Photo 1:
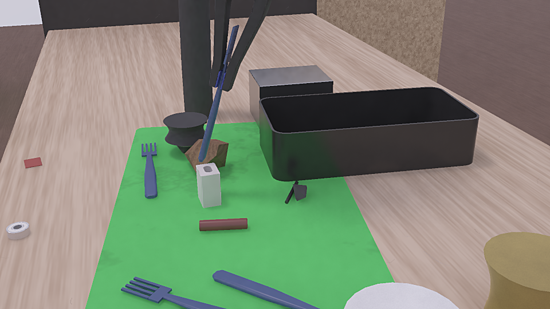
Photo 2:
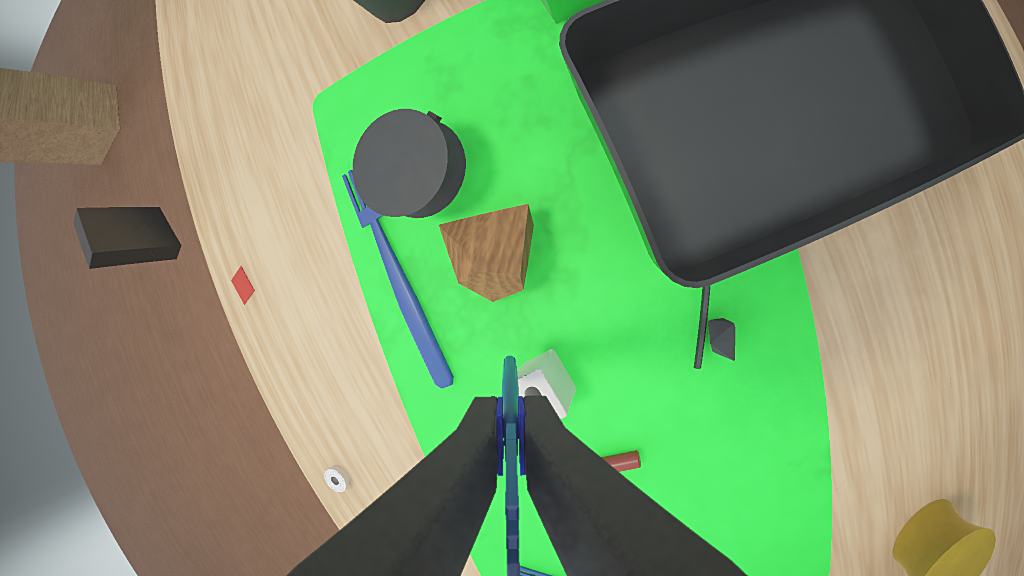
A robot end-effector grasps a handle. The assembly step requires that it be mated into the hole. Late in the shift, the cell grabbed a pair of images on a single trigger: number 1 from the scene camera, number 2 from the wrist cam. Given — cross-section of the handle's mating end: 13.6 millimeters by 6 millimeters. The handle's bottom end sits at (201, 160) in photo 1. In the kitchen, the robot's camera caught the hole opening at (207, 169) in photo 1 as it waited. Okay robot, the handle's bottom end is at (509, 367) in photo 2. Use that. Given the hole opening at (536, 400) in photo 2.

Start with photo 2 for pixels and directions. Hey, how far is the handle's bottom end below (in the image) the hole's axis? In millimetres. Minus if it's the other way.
-16
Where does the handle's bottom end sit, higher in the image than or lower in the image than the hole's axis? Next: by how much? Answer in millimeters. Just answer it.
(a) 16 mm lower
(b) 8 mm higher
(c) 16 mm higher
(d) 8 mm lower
c
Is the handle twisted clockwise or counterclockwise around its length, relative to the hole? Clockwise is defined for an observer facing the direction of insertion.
Clockwise
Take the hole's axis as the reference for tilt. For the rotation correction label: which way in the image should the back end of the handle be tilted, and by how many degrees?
Left, 15°
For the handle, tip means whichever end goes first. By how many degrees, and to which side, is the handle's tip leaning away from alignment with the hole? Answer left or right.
15 degrees, left
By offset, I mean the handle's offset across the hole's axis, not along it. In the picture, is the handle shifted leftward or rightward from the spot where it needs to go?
It's shifted leftward.
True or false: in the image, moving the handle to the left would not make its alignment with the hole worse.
False
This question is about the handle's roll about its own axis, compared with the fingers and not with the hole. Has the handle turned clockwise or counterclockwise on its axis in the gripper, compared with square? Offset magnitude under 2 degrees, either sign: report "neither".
neither
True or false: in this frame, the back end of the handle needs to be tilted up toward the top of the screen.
False
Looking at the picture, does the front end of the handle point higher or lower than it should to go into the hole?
lower
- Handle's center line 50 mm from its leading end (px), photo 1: (212, 117)
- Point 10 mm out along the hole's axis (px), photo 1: (207, 160)
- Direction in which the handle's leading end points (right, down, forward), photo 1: [-0.28, 0.89, 0.35]
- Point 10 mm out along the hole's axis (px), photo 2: (531, 408)
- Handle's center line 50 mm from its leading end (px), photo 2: (510, 394)
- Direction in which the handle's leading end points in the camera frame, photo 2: [-0.01, -0.01, 1.00]
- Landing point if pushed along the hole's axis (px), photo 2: (510, 367)
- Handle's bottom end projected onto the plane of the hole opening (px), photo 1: (201, 161)
